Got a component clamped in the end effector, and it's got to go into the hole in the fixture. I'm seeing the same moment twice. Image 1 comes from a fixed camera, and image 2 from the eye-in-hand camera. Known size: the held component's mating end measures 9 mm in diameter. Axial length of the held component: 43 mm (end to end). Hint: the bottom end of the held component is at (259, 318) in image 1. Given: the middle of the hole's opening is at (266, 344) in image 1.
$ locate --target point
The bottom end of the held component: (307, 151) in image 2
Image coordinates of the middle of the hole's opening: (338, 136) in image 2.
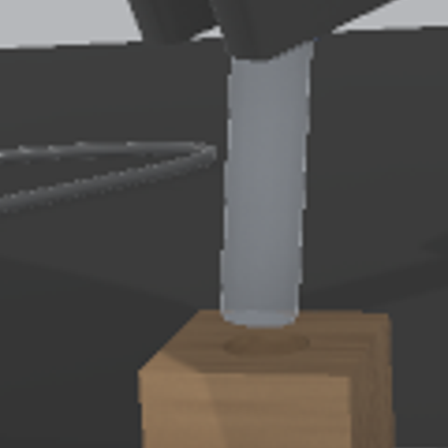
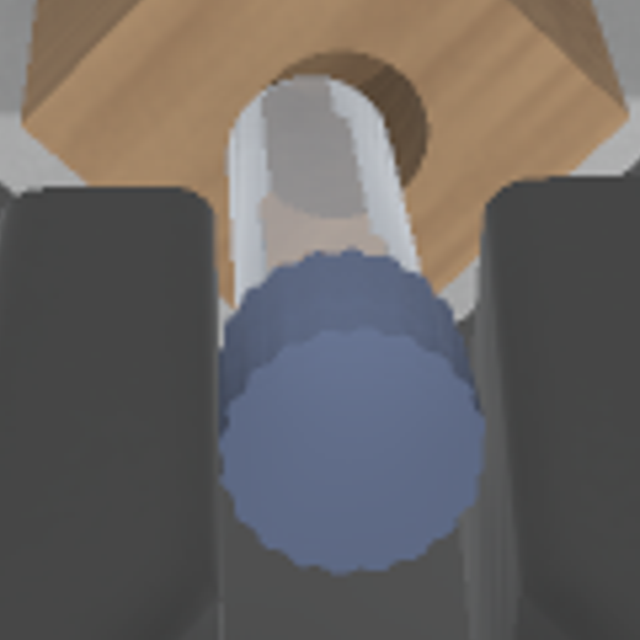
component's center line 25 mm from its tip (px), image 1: (268, 104)
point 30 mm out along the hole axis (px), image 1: (252, 86)
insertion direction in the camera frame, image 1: [0.04, 0.98, 0.21]
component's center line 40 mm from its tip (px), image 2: (349, 430)
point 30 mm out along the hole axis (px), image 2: (367, 387)
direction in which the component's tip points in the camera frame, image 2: [0.02, -0.45, 0.89]
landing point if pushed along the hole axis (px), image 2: (306, 132)
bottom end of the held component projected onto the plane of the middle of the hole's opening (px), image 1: (260, 340)
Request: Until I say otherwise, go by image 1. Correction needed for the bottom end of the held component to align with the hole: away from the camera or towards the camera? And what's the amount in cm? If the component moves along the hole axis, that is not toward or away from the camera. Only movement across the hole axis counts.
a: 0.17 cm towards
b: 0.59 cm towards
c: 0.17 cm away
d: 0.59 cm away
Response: a
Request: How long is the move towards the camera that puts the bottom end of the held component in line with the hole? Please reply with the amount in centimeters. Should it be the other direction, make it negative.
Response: 0.17
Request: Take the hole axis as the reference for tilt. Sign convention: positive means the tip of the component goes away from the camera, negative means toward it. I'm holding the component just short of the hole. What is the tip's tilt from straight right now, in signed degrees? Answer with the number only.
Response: -2.6
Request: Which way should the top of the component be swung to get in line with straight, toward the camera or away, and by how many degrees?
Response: Toward the camera, 2.6°
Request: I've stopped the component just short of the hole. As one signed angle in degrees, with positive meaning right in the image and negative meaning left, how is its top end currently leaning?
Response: 5.6°
